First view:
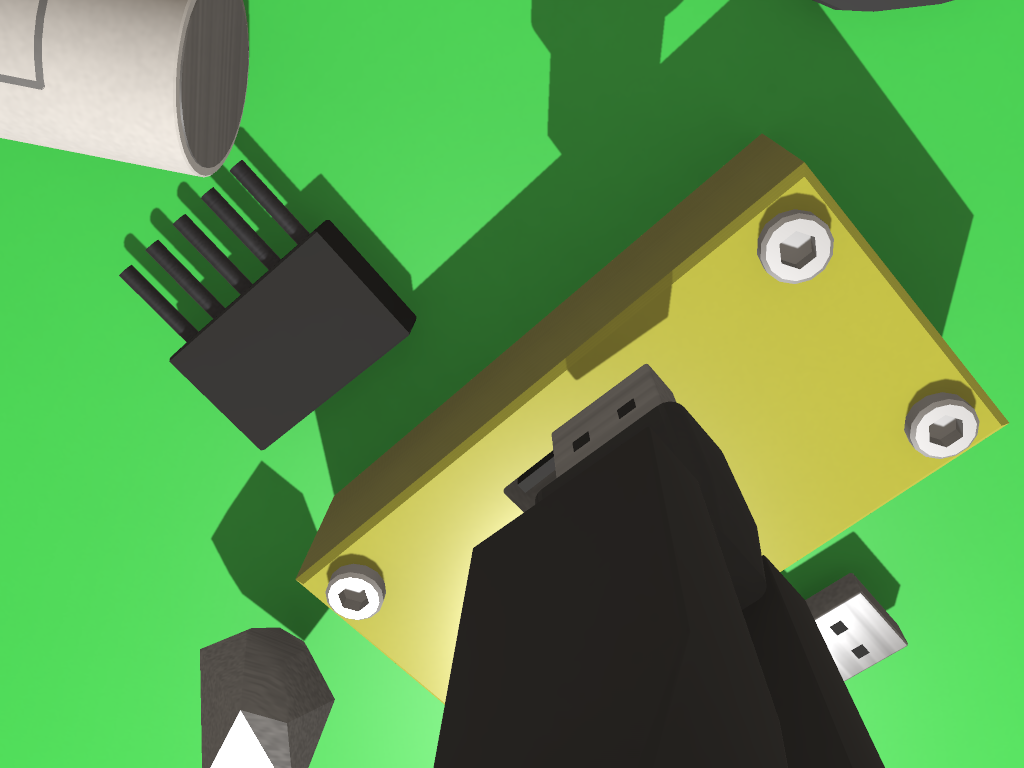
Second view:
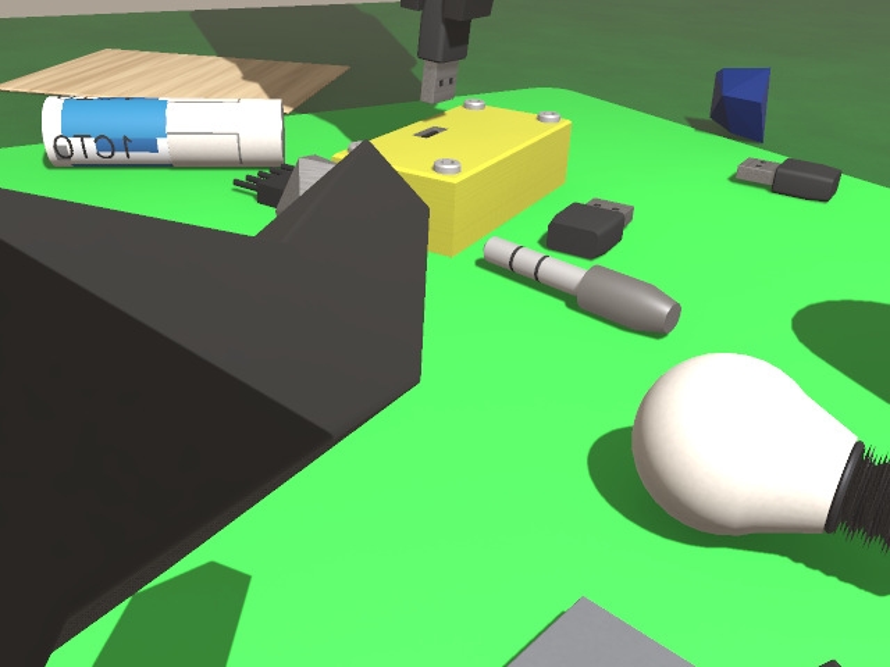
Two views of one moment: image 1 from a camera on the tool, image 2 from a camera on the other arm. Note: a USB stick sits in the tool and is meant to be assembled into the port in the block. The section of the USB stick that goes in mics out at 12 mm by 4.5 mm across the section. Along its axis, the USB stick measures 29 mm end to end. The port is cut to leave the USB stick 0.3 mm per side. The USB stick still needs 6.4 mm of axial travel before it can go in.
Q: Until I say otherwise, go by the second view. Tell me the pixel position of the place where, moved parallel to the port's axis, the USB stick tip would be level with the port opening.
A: [436, 121]
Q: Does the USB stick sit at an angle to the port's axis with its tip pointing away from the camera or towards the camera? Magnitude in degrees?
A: away, 0.5°
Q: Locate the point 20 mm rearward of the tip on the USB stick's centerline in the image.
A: [445, 29]
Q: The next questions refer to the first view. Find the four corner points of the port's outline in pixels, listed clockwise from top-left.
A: [501, 490], [586, 424], [616, 455], [531, 519]
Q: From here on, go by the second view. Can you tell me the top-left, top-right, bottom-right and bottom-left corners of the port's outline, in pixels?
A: [411, 135], [434, 126], [449, 128], [427, 138]
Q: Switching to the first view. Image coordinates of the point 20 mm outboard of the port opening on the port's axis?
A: [556, 584]
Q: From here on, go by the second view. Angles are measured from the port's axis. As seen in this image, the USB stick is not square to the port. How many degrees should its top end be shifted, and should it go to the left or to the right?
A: 4.4 degrees, to the left
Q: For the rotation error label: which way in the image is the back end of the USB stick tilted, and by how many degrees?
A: Right, 4.4°
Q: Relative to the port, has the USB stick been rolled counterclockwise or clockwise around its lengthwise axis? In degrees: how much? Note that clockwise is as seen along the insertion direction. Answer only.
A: clockwise, 2.6°
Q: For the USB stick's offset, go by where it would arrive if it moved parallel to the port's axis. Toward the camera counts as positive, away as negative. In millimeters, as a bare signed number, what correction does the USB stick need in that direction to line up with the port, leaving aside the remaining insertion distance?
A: 12
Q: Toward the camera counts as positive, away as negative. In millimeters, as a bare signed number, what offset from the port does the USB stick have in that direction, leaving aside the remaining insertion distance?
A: -12
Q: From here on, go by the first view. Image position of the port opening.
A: [558, 473]
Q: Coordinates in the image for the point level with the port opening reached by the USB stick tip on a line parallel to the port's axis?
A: [608, 386]
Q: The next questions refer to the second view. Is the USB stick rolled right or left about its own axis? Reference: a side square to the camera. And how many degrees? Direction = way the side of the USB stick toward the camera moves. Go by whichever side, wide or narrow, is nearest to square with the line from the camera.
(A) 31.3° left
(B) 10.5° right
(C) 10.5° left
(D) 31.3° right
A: A
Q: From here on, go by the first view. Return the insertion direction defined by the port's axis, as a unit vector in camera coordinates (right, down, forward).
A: [0.05, -0.40, 0.91]
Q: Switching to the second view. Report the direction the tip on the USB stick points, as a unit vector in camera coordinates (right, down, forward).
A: [-0.12, 0.87, 0.47]
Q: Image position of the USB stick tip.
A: [437, 100]
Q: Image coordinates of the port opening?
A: [430, 132]
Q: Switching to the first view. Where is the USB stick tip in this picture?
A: [611, 413]
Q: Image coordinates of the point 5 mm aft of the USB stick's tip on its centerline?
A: [617, 437]
